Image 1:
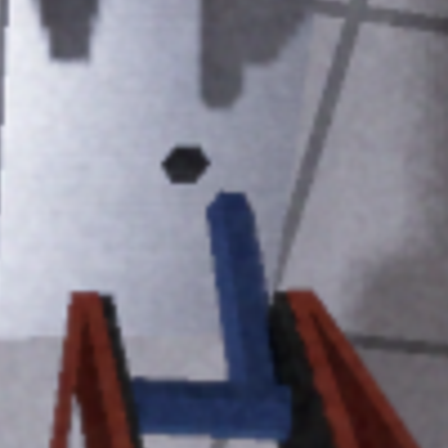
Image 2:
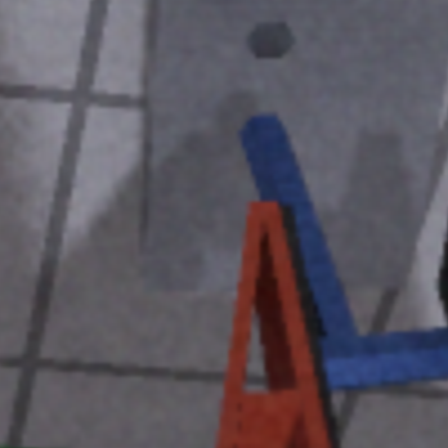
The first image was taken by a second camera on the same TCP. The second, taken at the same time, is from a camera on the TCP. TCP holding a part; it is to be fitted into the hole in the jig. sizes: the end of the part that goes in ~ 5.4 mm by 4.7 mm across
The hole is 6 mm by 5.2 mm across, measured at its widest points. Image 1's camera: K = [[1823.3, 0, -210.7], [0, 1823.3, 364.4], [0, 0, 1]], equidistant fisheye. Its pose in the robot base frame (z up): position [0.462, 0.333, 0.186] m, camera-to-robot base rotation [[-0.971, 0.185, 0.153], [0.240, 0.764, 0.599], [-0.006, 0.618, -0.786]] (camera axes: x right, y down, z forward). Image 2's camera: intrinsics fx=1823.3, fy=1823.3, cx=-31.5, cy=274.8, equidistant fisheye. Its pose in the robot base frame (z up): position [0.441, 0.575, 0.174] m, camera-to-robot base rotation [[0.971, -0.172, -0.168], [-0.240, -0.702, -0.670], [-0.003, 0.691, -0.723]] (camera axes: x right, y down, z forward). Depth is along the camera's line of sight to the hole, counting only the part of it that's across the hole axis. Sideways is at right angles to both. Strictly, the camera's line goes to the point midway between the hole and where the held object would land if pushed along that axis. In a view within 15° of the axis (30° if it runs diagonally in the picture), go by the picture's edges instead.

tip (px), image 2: x=261, y=129
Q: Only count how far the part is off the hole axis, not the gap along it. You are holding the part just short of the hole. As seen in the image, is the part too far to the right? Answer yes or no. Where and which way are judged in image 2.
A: No
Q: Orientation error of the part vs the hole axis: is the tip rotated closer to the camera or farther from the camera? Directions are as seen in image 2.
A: closer
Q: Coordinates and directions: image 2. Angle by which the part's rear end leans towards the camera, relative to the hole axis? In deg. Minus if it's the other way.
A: -1.8
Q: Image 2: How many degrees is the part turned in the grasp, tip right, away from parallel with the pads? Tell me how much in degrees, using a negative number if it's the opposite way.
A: -6.2
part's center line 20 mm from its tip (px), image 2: x=305, y=255
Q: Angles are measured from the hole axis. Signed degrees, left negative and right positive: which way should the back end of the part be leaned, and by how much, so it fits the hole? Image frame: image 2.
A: -5.9°
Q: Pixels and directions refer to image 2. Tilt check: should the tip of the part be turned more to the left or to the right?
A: right
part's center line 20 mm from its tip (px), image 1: x=245, y=316
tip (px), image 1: x=229, y=208
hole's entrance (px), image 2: x=270, y=40
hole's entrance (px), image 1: x=185, y=164
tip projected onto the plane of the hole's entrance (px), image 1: x=208, y=146
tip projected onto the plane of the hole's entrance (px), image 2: x=247, y=57
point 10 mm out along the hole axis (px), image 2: x=281, y=95
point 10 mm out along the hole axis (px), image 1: x=201, y=212
